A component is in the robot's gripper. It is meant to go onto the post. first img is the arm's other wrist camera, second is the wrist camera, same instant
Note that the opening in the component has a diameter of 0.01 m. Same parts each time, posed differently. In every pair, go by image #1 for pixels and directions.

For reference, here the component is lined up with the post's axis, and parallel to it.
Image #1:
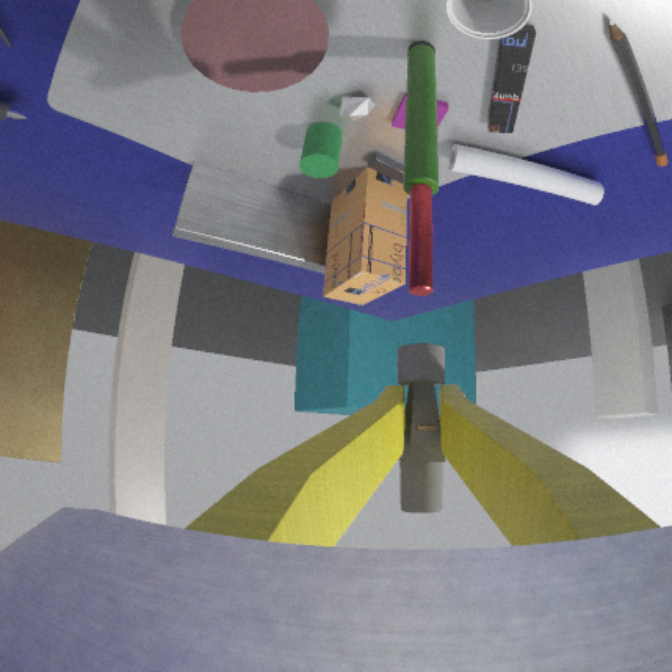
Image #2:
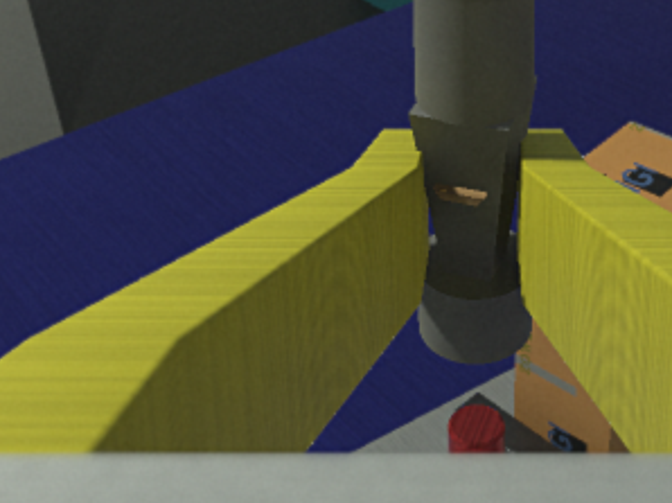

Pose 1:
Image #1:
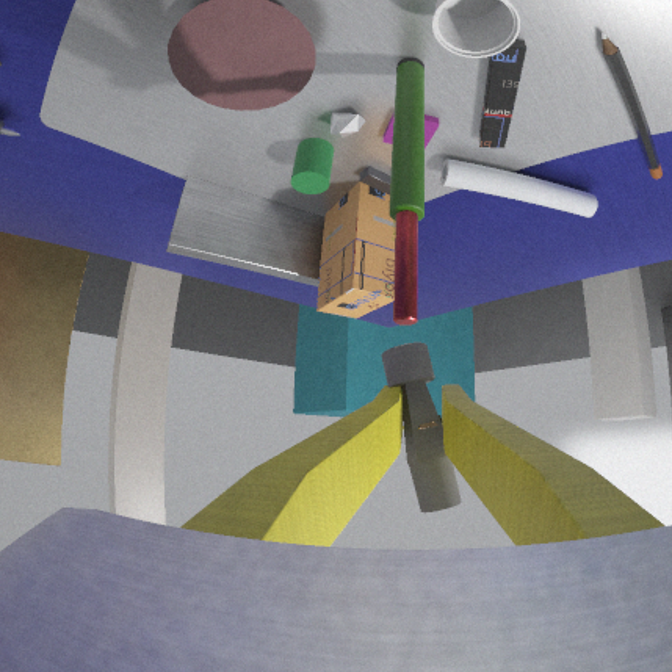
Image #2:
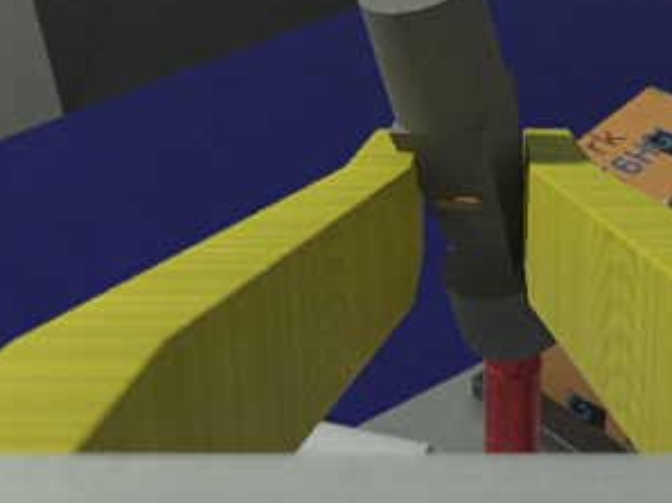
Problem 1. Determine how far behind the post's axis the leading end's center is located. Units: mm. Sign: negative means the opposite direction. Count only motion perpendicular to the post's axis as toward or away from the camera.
-4.3
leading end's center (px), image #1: (404, 350)
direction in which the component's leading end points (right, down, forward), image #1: [-0.23, -0.95, 0.20]

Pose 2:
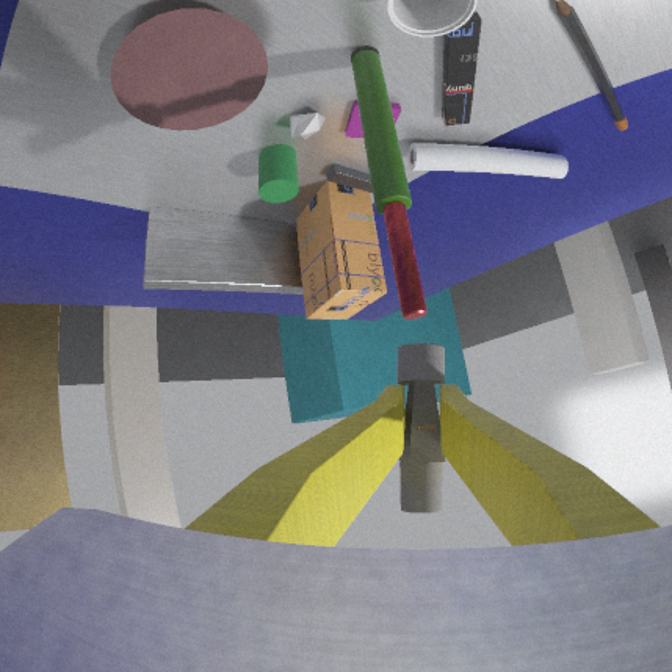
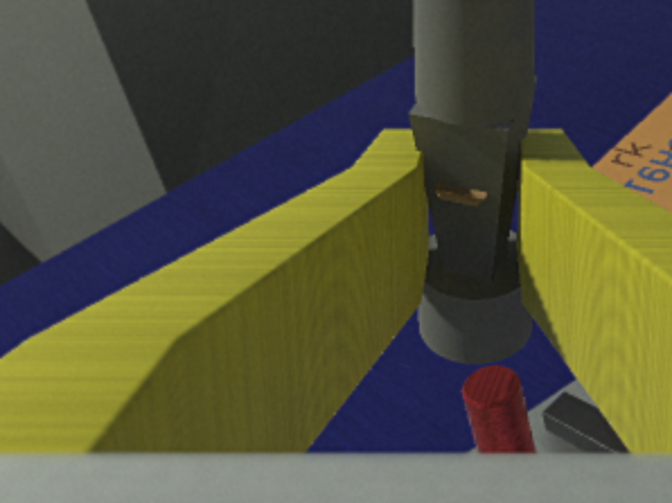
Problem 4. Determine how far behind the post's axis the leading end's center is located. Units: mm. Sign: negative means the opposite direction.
0.0
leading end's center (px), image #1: (421, 348)
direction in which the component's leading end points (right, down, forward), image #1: [0.00, -0.98, 0.19]

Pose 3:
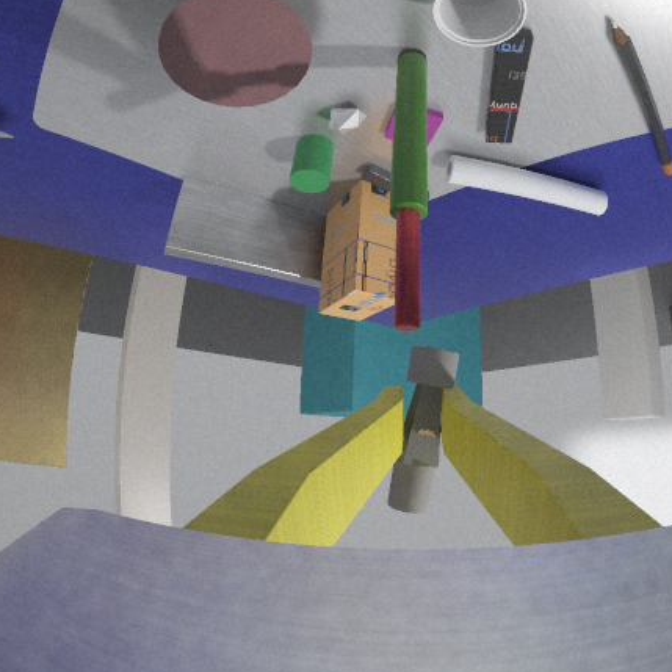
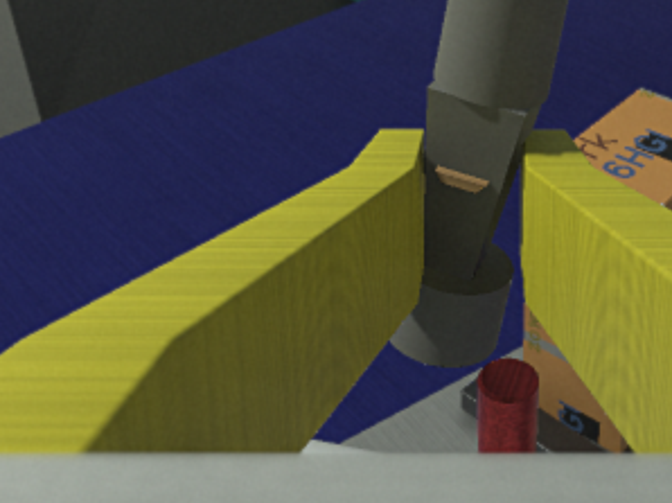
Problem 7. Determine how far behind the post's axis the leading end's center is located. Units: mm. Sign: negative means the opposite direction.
2.1
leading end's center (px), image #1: (435, 350)
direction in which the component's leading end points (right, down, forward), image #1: [0.18, -0.98, 0.05]

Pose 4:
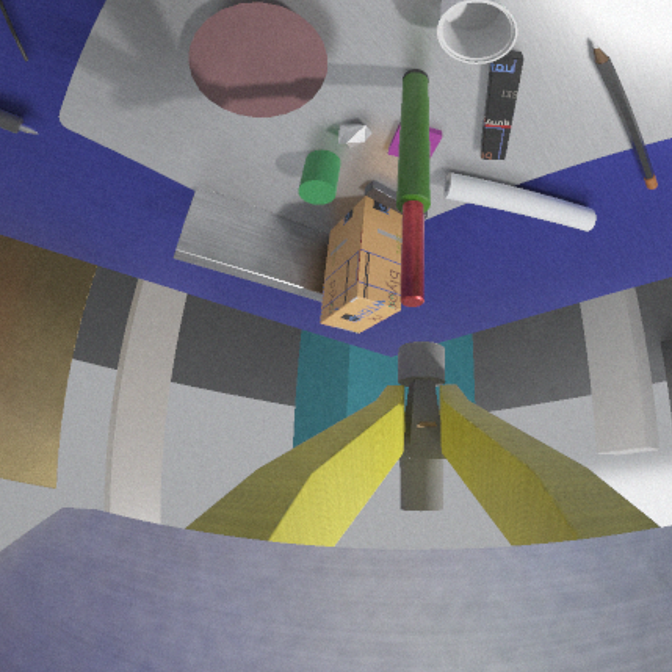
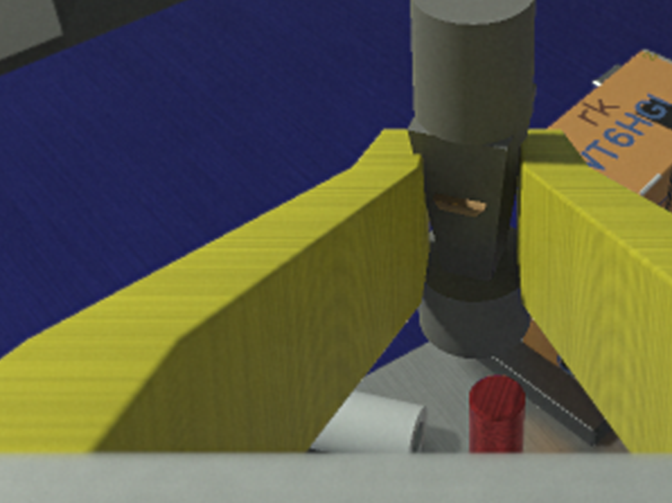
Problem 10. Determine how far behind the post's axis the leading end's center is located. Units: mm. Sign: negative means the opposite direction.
1.0
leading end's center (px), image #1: (421, 349)
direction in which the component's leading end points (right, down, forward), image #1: [0.00, -0.96, 0.29]

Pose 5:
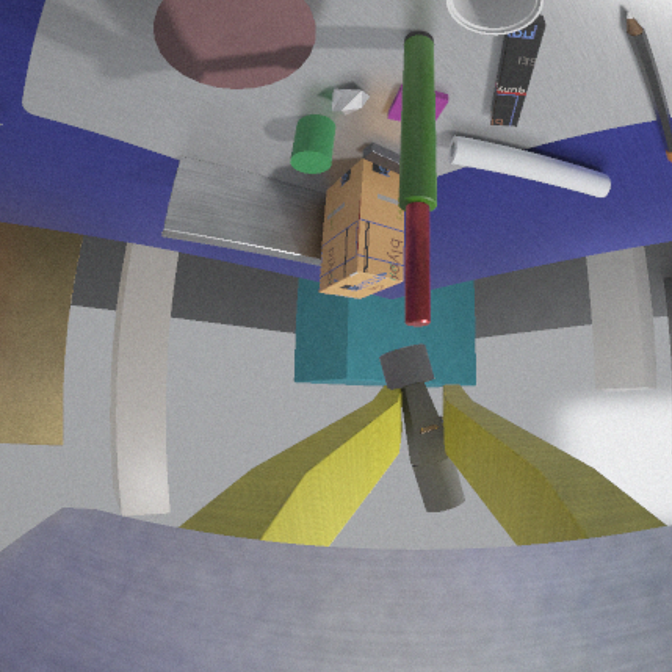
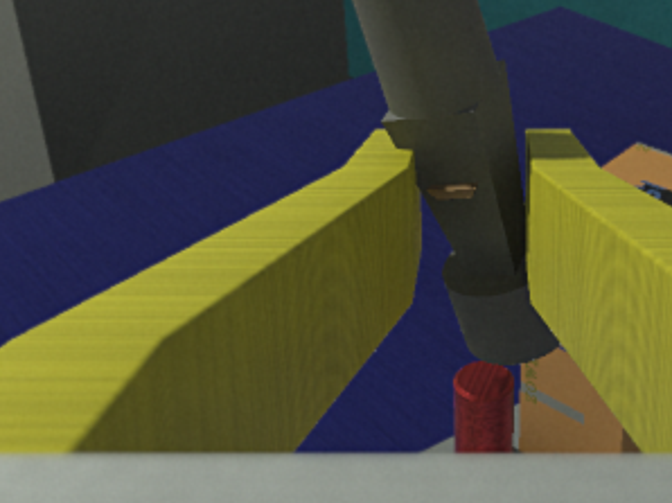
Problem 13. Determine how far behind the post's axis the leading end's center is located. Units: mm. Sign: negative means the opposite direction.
0.4
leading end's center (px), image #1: (402, 351)
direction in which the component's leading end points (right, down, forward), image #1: [-0.27, -0.96, 0.09]
